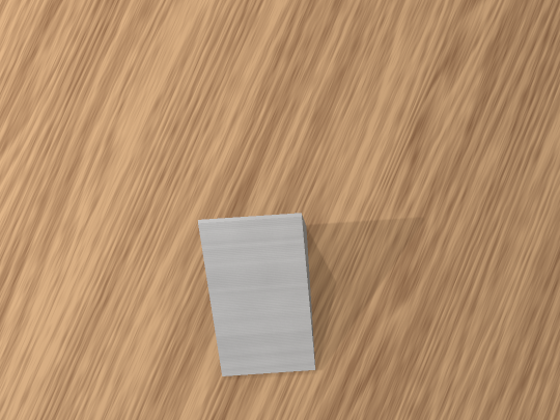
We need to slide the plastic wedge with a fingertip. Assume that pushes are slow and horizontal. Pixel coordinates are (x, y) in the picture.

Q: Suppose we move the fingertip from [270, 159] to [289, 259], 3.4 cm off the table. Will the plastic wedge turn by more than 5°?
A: Yes
